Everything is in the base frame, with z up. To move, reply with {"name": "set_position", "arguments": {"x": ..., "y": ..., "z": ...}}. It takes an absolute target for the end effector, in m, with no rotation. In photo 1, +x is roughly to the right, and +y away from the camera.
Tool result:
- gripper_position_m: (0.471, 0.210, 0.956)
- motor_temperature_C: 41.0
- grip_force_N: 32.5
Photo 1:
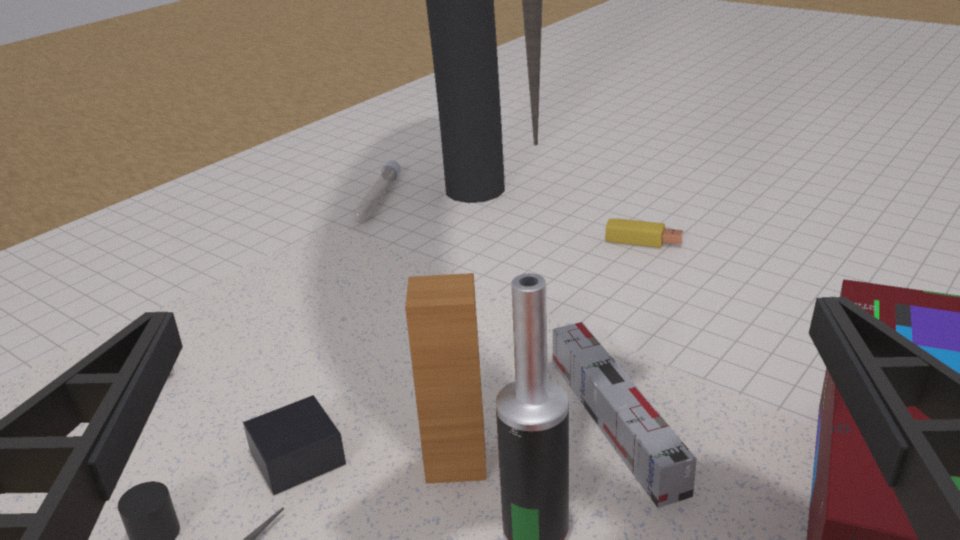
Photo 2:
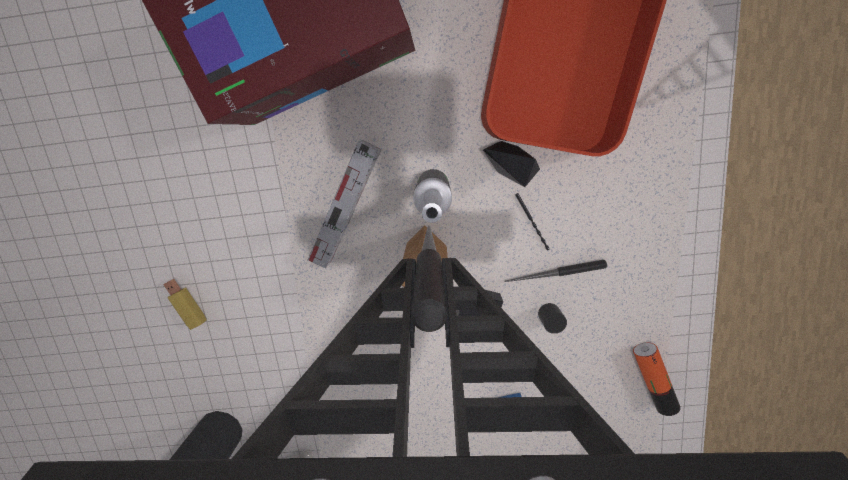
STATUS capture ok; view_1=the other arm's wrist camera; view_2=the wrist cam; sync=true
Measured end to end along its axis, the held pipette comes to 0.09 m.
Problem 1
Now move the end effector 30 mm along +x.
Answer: {"name": "set_position", "arguments": {"x": 0.501, "y": 0.210, "z": 0.956}}
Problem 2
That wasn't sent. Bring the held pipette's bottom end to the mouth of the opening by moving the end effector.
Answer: {"name": "set_position", "arguments": {"x": 0.468, "y": 0.212, "z": 0.905}}
